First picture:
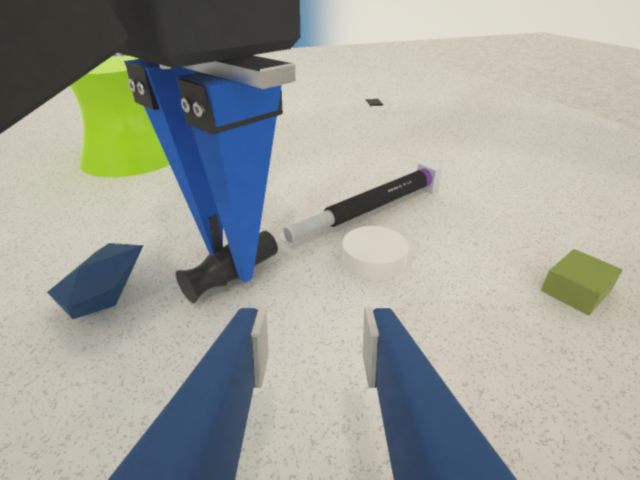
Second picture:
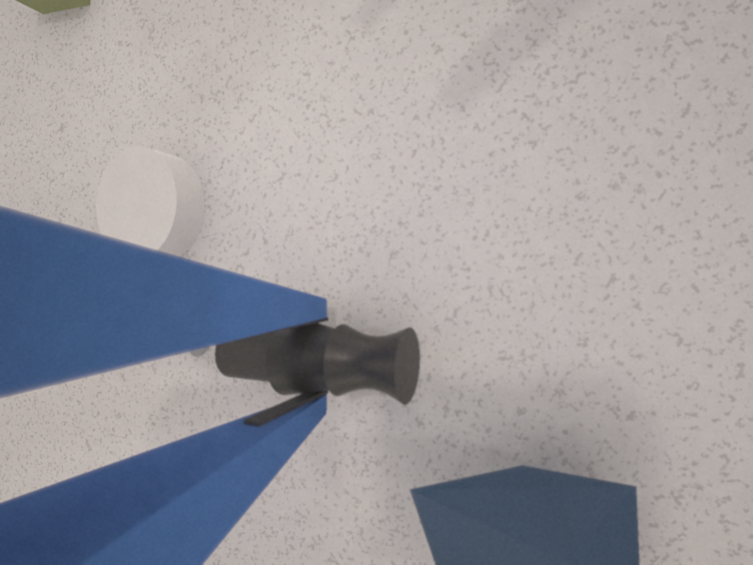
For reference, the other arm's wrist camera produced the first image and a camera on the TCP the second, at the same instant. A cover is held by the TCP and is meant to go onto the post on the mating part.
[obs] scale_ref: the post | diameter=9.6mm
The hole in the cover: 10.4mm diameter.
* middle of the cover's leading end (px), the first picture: [269, 242]
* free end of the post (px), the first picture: [288, 235]
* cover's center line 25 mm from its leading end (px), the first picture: [234, 261]
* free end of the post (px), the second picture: [200, 341]
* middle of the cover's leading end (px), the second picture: [233, 350]
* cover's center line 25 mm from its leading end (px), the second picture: [306, 356]
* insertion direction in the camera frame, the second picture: [-0.91, -0.14, 0.39]
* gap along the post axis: 13.0 mm
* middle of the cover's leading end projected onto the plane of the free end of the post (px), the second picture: [200, 341]
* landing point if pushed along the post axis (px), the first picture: [287, 234]
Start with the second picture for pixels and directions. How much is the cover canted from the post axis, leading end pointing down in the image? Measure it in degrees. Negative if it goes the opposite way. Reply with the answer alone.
7.4
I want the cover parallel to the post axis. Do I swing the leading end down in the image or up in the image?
up
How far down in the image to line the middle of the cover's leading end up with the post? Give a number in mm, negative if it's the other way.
-0.1
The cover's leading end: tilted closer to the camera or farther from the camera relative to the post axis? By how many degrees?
3.1° farther
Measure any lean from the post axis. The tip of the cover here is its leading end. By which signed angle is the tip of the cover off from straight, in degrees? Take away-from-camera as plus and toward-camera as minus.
+3.1°
